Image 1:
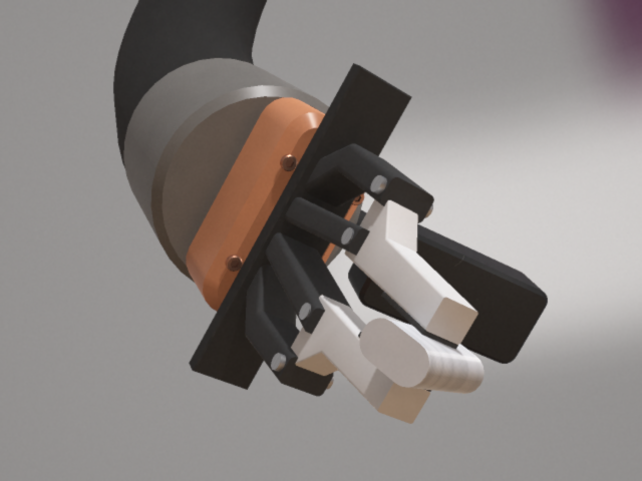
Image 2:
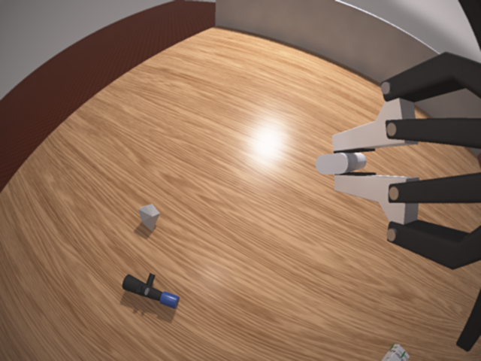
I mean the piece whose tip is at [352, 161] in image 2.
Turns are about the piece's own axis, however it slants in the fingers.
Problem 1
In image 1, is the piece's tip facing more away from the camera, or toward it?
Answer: toward
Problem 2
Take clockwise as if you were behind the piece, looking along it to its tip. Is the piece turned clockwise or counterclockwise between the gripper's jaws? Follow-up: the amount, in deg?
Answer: 2° counterclockwise
